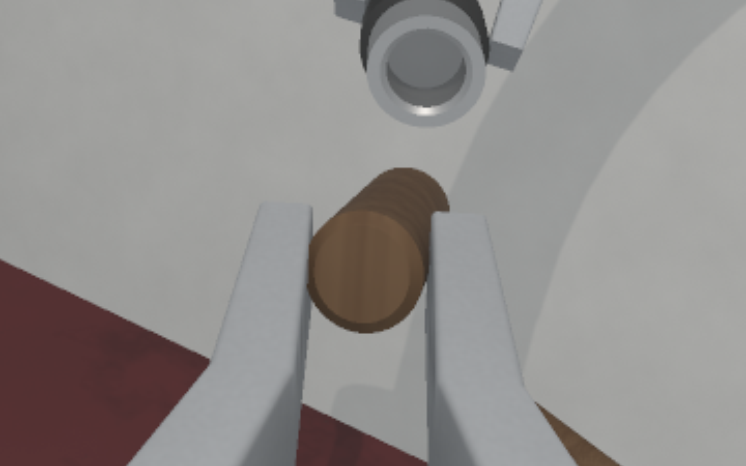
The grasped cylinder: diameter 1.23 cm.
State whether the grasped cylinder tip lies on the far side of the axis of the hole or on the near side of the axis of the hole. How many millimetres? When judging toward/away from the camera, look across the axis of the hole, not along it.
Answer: Far side, 8.7 mm
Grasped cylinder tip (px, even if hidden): (405, 211)
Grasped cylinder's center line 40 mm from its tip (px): (368, 264)
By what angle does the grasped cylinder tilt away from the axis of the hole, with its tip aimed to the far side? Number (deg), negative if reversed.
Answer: 18.7
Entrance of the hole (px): (426, 72)
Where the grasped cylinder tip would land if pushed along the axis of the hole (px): (404, 123)
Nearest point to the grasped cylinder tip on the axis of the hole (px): (431, 151)
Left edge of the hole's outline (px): (386, 73)
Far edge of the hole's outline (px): (427, 109)
